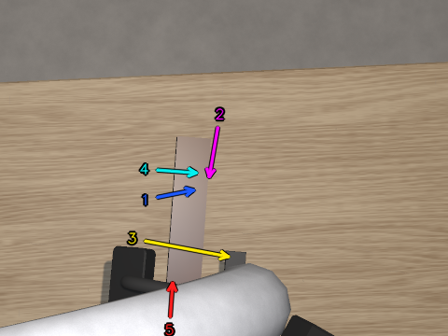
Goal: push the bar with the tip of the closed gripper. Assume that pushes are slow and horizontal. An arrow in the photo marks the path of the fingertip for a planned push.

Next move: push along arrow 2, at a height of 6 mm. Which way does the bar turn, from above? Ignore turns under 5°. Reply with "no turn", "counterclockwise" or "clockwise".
no turn
